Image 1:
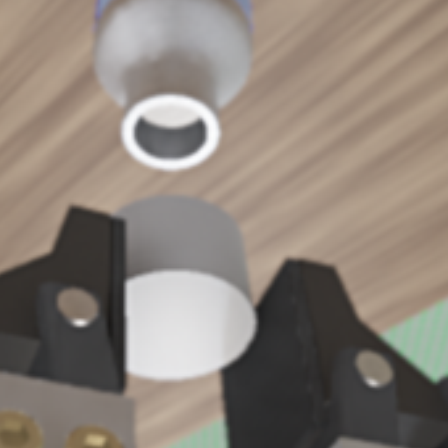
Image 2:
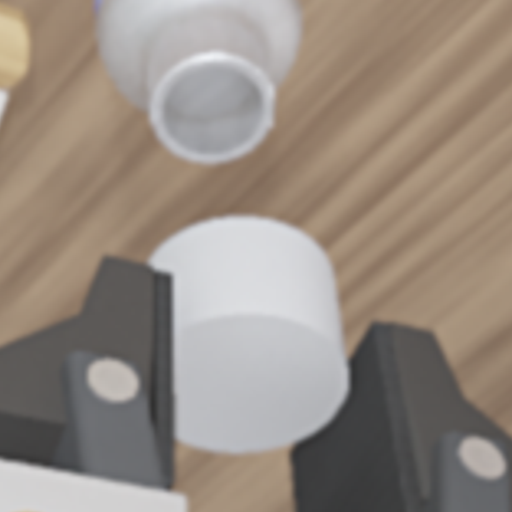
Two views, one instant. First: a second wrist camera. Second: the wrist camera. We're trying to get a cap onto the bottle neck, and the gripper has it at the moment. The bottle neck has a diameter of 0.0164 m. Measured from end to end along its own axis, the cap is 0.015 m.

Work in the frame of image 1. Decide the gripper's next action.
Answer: Swing the cap's tail end 3.2° to the left and 3.9° further from the camera, pivoting on its leading end. Move the cap 4.9 mm further from the camera. Then push it straight on.
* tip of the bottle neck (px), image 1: [170, 133]
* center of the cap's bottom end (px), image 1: [167, 250]
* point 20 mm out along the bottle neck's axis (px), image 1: [168, 219]
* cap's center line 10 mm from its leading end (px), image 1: [170, 301]
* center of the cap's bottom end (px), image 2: [236, 289]
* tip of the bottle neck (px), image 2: [213, 111]
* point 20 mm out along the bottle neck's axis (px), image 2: [228, 200]
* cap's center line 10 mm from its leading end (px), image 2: [240, 353]
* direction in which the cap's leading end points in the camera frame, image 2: [0.00, -0.72, 0.70]
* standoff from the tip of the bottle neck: 30.6 mm
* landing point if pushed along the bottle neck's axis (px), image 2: [212, 143]
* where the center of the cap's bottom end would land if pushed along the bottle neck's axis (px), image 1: [171, 111]
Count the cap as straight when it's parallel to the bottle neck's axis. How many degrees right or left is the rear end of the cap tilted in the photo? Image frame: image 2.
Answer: 3.8° left.
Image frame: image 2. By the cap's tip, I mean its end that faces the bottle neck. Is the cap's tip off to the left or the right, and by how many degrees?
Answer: The right, 3.8°
